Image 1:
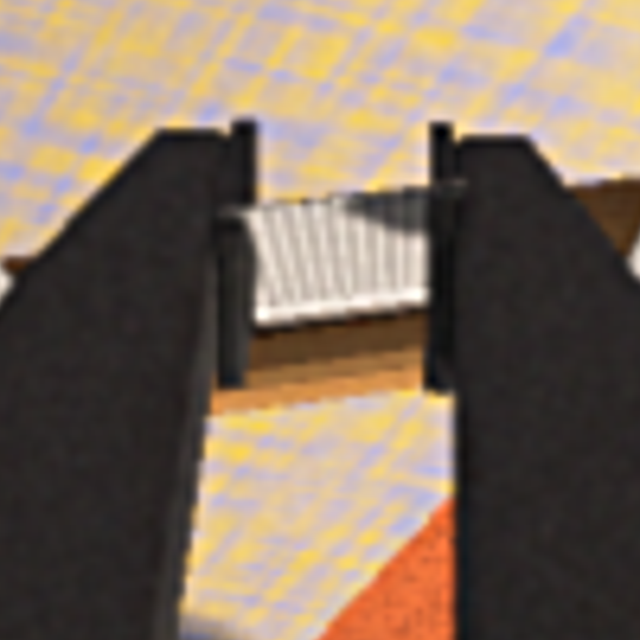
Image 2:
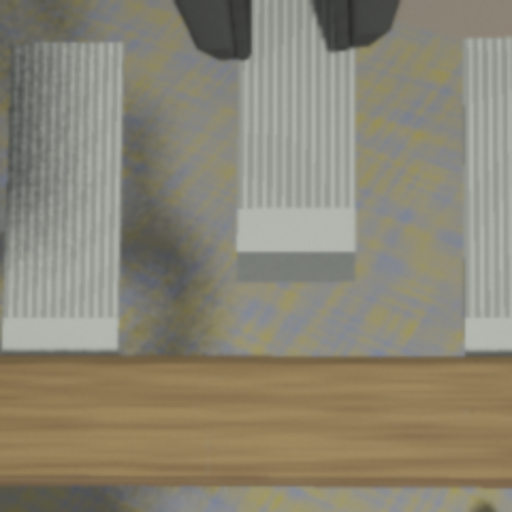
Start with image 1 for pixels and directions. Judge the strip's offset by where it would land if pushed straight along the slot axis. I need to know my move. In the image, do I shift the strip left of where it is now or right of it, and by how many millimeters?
Left of it, 0.9 mm
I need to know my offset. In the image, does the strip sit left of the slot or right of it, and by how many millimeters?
Right of it, 0.9 mm
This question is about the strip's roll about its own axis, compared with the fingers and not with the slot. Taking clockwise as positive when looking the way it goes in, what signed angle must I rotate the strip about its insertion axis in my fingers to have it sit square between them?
8°
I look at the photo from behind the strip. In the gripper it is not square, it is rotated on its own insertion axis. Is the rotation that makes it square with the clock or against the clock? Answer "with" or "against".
with
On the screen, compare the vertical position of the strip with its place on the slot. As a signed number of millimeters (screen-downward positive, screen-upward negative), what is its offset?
+1.4 mm
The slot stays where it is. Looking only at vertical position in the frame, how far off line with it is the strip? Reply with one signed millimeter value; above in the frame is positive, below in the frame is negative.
-1.4 mm
